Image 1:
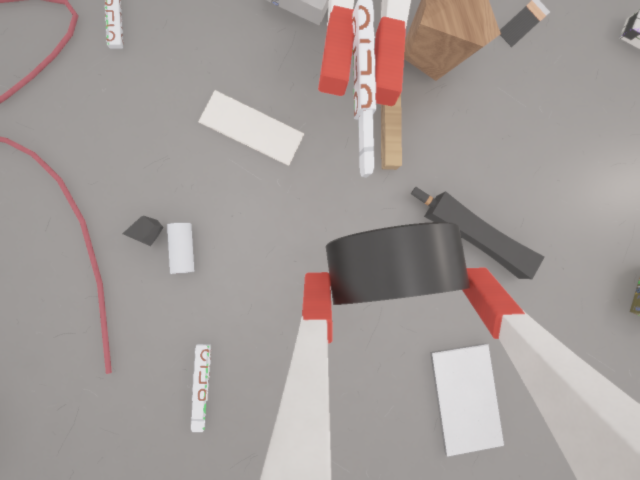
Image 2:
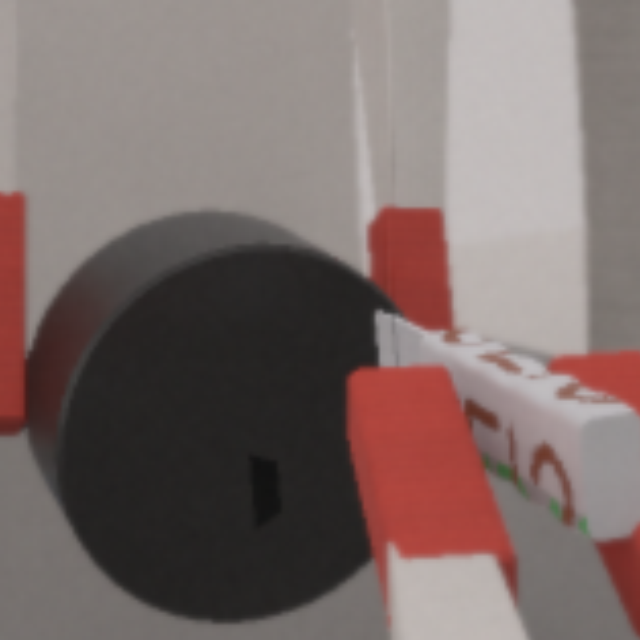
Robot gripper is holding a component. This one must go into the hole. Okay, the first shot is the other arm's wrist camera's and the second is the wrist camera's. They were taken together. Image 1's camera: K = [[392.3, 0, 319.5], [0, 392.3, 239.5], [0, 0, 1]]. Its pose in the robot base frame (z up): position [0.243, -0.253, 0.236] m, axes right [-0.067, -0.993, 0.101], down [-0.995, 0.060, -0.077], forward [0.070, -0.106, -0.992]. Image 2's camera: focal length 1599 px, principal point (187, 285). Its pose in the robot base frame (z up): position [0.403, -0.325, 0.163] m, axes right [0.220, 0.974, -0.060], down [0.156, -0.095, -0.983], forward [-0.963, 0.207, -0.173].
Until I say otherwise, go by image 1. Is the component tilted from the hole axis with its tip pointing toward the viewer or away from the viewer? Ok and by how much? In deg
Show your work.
Tip at (366, 175)
30 mm back along its center line: (363, 69)
If it were straight, that would be at (351, 75)
The difference has a component of 4.3 px toward the viewer
At about 1.9 px/mm, that's 4.3 / 1.9 = 2.3 mm
Its rear end leans asin(2.3 / 30) = 4° that way, so its tip points away from the viewer
Answer: 4 degrees away

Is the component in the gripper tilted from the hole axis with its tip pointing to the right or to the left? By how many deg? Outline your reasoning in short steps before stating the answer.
Tip at (366, 175)
30 mm back along its center line: (363, 69)
If it were straight, that would be at (351, 75)
The difference has a component of 12.9 px to the right
At about 3.56 px/mm, that's 12.9 / 3.56 = 3.6 mm
Its rear end leans asin(3.6 / 30) = 7° that way, so its tip points to the left
Answer: 7 degrees left

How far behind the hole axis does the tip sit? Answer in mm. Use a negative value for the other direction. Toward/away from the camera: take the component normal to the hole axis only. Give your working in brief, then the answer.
Image 1: tip at (366, 175), hole at (381, 239)
Image 2: tip at (387, 345), hole at (265, 489)
Let g be the gap along the axis, d the offset away from image 1's camera, and s the offset to the right in image 1
s ≈ -1.7 mm
In image 1 it looks 18.2 mm out along the axis: 0.99 g - 0.12 d = 18.2
In image 2 it looks 17.0 mm across the axis (right is positive): -0.8 d - 0.6 s = 17.0
Solving: g = 16.0 mm, d = -20.0 mm
Answer: -20.0

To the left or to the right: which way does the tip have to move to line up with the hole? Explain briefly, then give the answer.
Tip at (366, 175), hole at (381, 239)
Gap along the axis ≈ 15.9 mm
Pushed straight in, it lands at (374, 231)
Its miss has a component of 5.8 px to the left
Scale that way ≈ 3.41 px/mm
Offset = 5.8 / 3.41 = 1.7 mm
Answer: right
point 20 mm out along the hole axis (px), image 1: (372, 179)
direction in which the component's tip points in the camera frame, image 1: [0.02, 1.00, -0.05]
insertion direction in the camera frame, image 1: [0.13, 0.98, -0.14]
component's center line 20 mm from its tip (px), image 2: (462, 388)
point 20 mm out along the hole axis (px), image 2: (336, 566)
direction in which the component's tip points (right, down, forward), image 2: [-0.17, -0.13, 0.98]
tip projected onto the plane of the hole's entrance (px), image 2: (325, 304)
